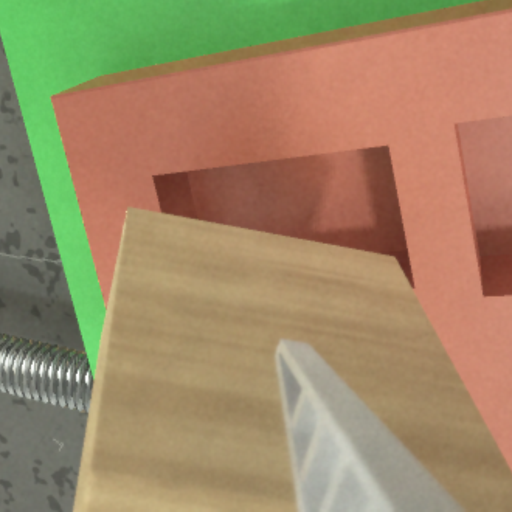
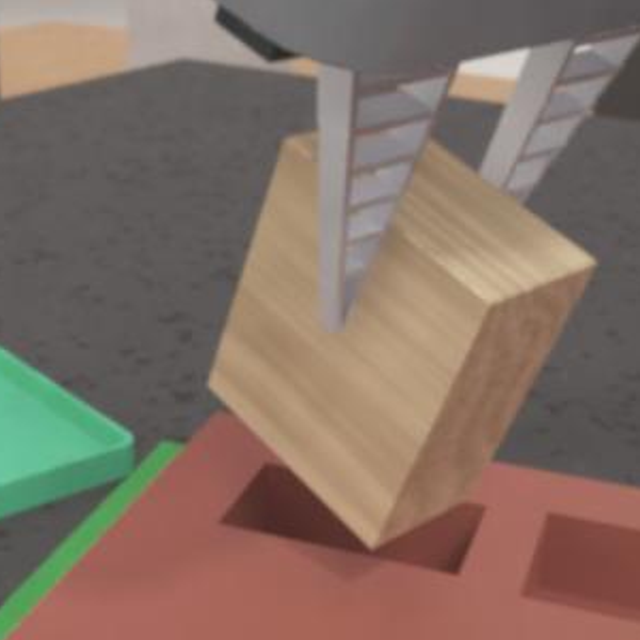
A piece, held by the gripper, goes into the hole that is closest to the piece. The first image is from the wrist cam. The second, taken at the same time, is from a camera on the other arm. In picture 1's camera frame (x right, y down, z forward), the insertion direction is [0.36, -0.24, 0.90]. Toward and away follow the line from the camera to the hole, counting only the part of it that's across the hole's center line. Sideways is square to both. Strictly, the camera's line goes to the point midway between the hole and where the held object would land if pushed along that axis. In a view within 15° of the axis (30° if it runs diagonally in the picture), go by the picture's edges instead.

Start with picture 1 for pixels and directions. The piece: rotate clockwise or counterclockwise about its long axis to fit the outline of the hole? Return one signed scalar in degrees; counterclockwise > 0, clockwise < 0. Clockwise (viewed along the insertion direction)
27
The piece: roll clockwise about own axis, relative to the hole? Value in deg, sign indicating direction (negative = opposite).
27
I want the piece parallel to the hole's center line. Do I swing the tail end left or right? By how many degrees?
21° left
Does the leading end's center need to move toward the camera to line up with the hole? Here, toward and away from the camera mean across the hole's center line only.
Yes
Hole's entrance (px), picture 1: x=277, y=229
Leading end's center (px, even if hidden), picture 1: x=243, y=297
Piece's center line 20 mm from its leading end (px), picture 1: x=253, y=364
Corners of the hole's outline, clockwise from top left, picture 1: x=152, y=175, x=388, y=145, x=415, y=288, x=182, y=300
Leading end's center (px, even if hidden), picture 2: x=335, y=442
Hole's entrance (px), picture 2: x=354, y=514
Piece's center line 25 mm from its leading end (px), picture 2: x=373, y=353
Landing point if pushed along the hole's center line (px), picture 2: x=331, y=524
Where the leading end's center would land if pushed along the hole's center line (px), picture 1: x=267, y=255
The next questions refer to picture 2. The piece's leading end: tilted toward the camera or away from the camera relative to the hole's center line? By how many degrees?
15° away
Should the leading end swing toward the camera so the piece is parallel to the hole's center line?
Yes
